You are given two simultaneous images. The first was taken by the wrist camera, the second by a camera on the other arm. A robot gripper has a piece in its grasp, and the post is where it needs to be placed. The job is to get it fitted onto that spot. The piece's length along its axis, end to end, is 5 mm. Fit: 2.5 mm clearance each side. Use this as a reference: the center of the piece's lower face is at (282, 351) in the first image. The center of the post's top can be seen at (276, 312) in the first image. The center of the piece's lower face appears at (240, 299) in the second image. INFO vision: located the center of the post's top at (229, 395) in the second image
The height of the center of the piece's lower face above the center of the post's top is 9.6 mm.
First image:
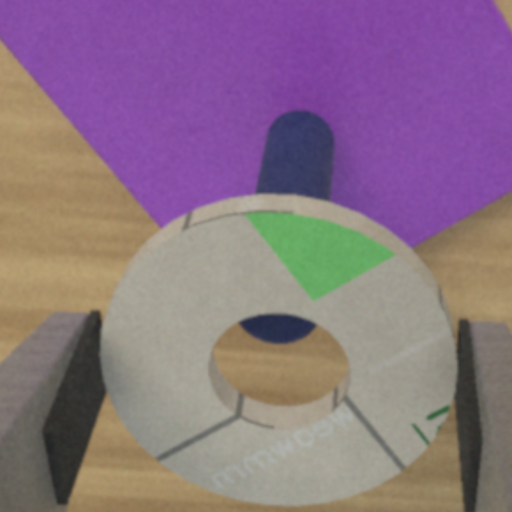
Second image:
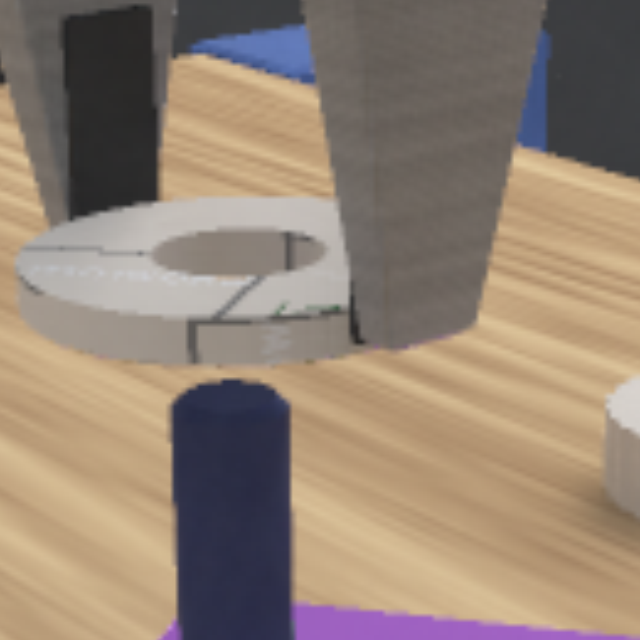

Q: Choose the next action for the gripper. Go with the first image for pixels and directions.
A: It's lined up and straight, so slide it straight on.
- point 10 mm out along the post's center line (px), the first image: (270, 356)
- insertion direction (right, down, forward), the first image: [0.01, -0.60, 0.80]
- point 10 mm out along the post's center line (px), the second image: (226, 293)
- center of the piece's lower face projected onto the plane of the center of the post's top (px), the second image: (242, 397)
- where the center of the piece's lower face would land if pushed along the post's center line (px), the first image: (287, 308)
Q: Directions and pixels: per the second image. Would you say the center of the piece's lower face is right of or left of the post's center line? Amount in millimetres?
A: 1.3 mm right
